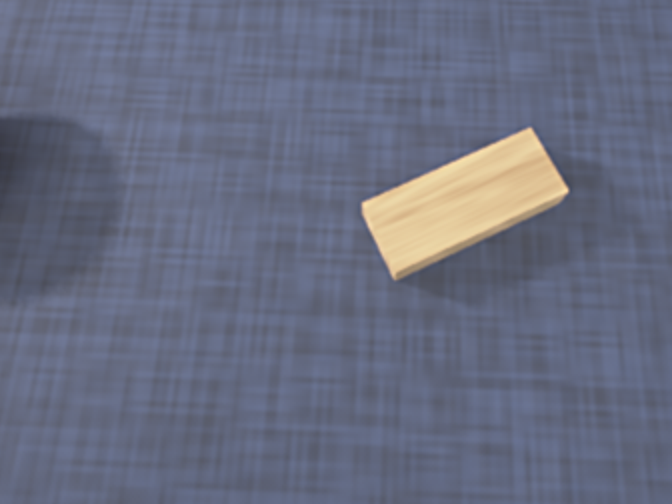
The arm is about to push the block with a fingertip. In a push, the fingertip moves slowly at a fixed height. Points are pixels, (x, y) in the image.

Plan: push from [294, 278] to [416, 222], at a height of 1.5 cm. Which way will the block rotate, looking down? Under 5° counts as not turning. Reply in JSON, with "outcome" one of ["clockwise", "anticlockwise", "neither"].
{"outcome": "neither"}
